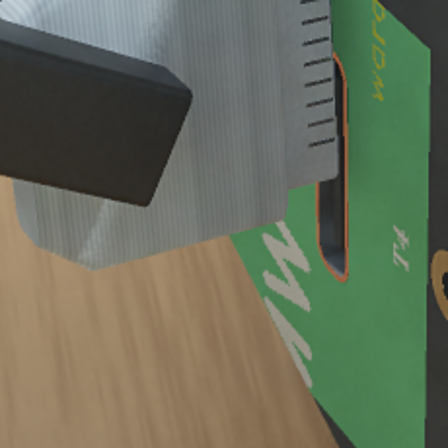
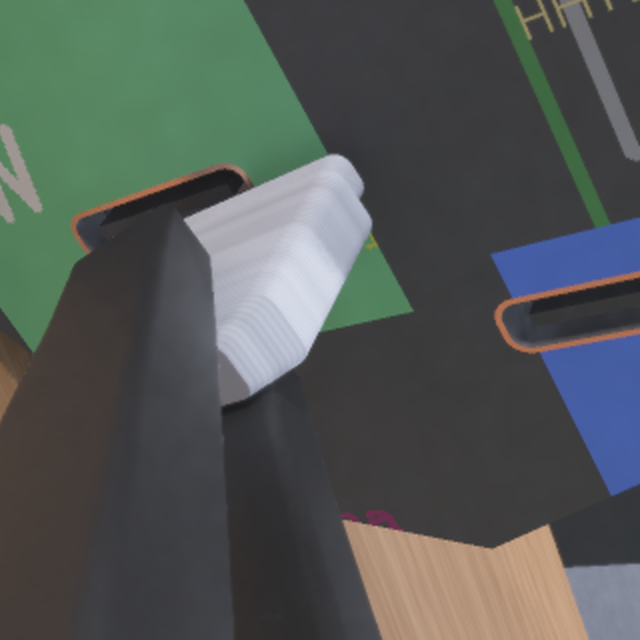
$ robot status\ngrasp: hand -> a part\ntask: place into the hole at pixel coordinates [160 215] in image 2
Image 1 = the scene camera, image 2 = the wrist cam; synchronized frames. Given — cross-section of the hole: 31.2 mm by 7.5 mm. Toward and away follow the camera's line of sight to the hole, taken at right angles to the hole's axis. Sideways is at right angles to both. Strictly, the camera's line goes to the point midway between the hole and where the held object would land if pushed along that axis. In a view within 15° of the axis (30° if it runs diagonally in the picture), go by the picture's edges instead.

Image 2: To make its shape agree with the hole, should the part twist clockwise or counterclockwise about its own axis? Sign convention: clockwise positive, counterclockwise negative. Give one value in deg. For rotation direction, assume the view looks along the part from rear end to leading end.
+5.0

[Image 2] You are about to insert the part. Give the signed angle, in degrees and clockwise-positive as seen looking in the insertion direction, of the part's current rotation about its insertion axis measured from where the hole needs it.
-5.0°

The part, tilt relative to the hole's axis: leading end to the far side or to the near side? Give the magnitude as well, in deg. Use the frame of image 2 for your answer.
Far side, 0.1 degrees

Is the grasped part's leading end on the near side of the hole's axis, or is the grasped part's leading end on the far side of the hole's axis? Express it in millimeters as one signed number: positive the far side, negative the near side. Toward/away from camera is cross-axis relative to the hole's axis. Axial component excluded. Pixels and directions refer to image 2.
-13.3
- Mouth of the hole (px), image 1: (331, 164)
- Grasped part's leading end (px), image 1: (321, 57)
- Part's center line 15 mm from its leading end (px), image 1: (207, 85)
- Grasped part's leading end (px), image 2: (261, 210)
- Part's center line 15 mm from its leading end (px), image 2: (220, 275)
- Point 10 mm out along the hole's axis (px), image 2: (132, 255)
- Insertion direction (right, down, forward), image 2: [0.43, -0.64, 0.63]
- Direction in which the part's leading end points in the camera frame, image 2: [0.43, -0.64, 0.63]
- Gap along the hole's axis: 2.5 mm
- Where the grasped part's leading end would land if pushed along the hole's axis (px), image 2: (268, 200)
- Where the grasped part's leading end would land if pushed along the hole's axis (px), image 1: (340, 52)
